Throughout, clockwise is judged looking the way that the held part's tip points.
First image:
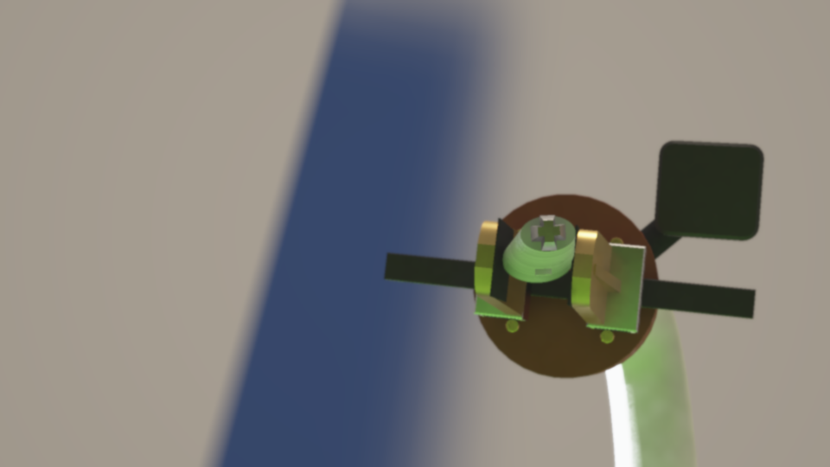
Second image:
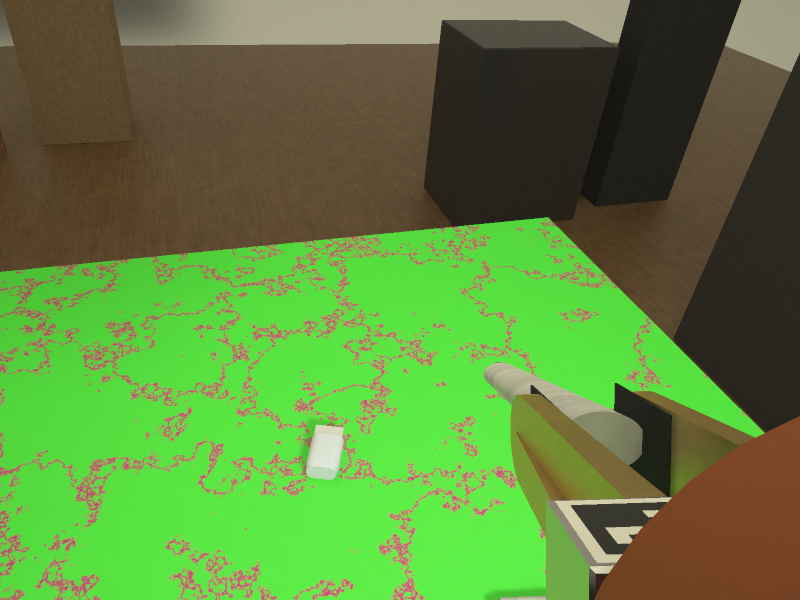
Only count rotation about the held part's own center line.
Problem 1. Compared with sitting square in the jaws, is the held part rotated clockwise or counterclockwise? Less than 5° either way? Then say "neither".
Clockwise
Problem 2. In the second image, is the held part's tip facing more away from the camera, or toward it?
Away
